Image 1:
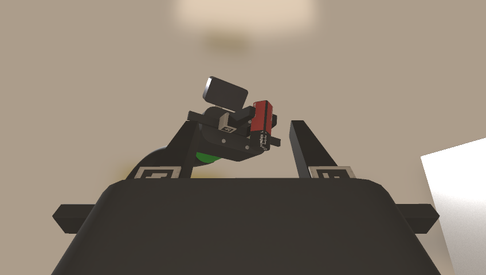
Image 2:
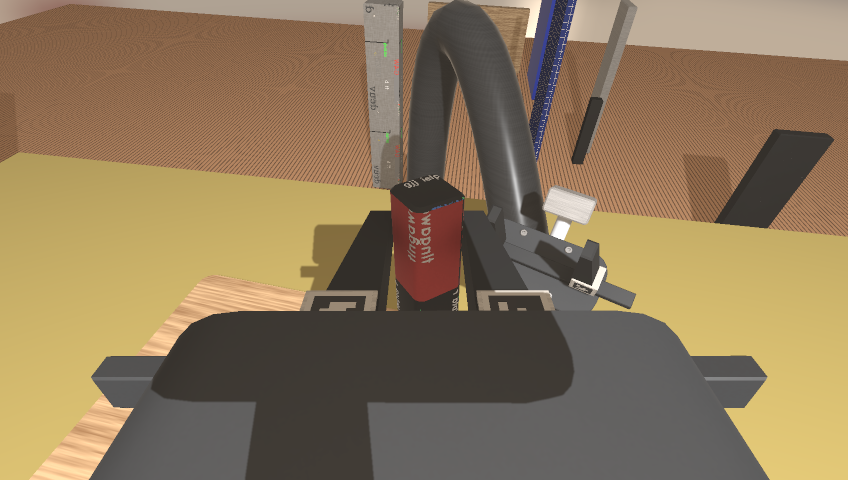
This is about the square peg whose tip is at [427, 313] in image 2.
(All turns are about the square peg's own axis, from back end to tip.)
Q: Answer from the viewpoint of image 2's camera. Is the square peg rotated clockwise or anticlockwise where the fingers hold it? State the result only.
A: Anticlockwise
